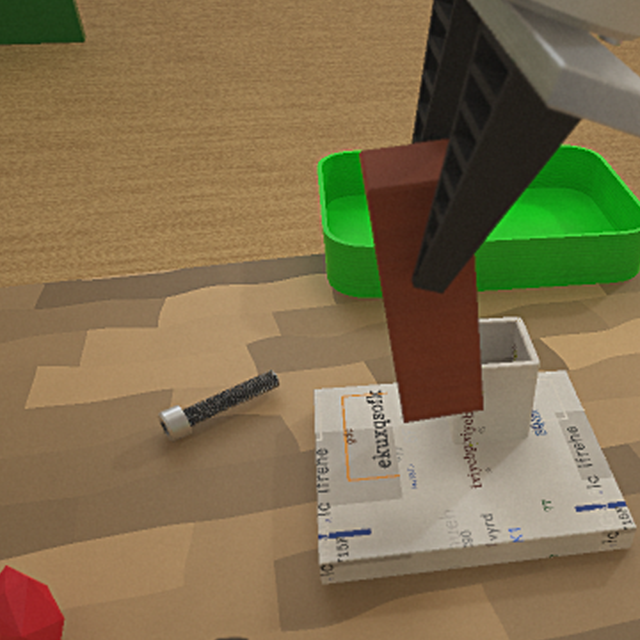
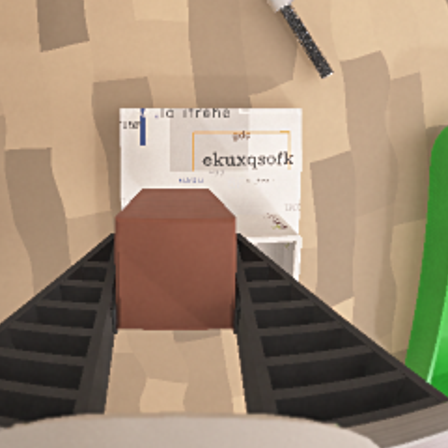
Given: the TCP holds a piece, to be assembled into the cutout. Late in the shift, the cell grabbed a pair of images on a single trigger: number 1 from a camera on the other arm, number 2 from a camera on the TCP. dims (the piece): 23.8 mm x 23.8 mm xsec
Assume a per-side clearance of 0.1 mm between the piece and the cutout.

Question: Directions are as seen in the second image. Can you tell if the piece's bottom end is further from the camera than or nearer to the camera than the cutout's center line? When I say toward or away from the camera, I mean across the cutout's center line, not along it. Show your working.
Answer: The second image: tip at [175, 220], cutout at [264, 270]
The first image: tip at [438, 392], cutout at [490, 341]
Let g be the gap along the axis, d the offset away from the second image's camera, and s the offset to the right in the second image
s ≈ -26.0 mm
In the second image it looks -31.1 mm out along the axis: 0.43 g + 0.89 d + 0.16 s = -31.1
In the first image it looks -16.8 mm out along the axis: 0.81 g + 0.32 d + 0.49 s = -16.8
Solving: g = 8.6 mm, d = -34.4 mm
Final answer: nearer

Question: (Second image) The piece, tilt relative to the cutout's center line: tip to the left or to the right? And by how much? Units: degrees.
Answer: left, 2 degrees

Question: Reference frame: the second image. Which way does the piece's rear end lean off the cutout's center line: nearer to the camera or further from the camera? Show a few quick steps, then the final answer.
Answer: Tip at [175, 220]
50 mm back along its center line: [175, 251]
If it were straight, that would be at [175, 272]
The difference has a component of 19.4 px nearer to the camera
At about 3.72 px/mm, that's 19.4 / 3.72 = 5.2 mm
Its rear end leans asin(5.2 / 50) = 6° that way, so its tip points further from the camera
Final answer: nearer

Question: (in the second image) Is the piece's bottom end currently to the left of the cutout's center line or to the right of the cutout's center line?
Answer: left

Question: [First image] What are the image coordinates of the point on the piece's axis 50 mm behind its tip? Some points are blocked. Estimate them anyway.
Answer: [421, 247]

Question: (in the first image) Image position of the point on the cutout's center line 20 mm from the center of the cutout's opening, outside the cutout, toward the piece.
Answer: [495, 293]

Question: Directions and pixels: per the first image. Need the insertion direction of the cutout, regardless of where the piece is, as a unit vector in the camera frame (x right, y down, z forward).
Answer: [-0.05, 0.75, 0.66]

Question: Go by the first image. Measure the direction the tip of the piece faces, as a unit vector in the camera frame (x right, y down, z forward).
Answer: [0.06, 0.73, 0.68]

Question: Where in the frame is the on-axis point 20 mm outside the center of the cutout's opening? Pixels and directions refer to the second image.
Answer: [275, 291]

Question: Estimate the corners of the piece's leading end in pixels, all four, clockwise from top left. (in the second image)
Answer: [145, 190], [205, 190], [205, 249], [145, 249]

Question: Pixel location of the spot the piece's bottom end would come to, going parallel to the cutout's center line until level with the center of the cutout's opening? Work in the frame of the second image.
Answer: [175, 214]

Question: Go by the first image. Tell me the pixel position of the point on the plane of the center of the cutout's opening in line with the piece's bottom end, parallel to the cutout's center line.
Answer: [437, 413]

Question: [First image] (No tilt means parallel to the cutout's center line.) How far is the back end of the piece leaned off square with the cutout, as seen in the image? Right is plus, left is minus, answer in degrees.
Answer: -6°

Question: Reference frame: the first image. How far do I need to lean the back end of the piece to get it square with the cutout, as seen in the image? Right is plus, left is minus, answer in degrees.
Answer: 6°
